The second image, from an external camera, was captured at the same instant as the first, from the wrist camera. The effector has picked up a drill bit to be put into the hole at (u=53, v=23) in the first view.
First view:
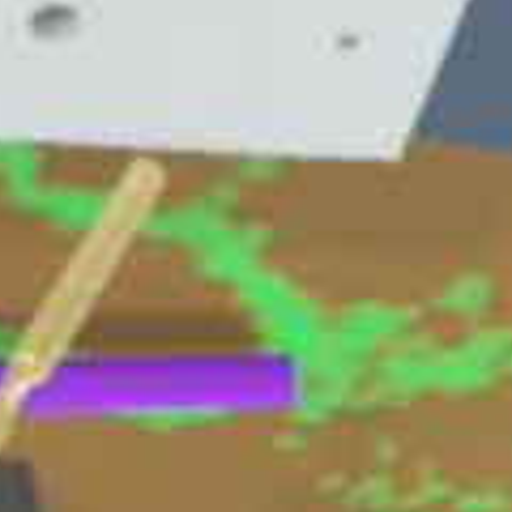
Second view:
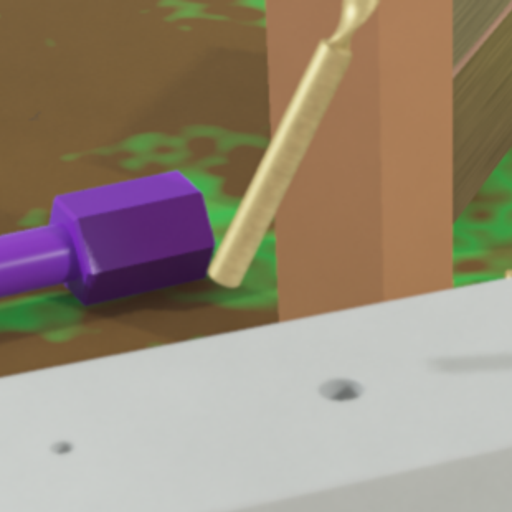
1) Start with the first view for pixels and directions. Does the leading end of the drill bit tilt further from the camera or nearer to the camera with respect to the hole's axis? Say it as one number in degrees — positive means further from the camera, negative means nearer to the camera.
10
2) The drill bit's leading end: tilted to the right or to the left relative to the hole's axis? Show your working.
Leading end at (148, 171)
20 mm back along its center line: (56, 323)
If it were straight, that would be at (175, 354)
The difference has a component of 115.1 px to the left
At about 12.51 px/mm, that's 115.1 / 12.51 = 9.2 mm
Its rear end leans asin(9.2 / 20) = 27° that way, so its leading end points to the right
=> Right
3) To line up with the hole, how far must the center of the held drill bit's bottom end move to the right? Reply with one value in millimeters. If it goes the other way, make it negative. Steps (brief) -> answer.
Leading end at (148, 171), hole at (53, 23)
Gap along the axis ≈ 10.2 mm
Pushed straight in, it lands at (136, 89)
Its miss has a component of 72.4 px to the right
Scale that way ≈ 11.04 px/mm
Offset = 72.4 / 11.04 = 6.6 mm
=> -6.6
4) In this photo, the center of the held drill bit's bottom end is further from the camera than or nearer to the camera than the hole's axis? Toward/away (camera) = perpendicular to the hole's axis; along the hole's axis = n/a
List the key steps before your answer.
The first view: leading end at (148, 171), hole at (53, 23)
The second view: leading end at (222, 280), hole at (341, 388)
Let g be the gap along the axis, d the offset away from the first view's camera, and s the offset to the right in the first view
s ≈ 6.6 mm
In the first view it looks 13.9 mm out along the axis: 0.68 g + 0.73 d - 0.02 s = 13.9
In the second view it looks -11.1 mm across the axis (right is positive): -0.6 d - 0.8 s = -11.1
Solving: g = 10.2 mm, d = 9.7 mm
=> Further
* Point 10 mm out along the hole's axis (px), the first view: (63, 104)
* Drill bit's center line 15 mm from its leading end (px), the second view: (289, 144)
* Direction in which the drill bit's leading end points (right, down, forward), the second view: [-0.47, 0.84, 0.25]
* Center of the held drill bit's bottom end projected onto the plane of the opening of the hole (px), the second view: (227, 372)
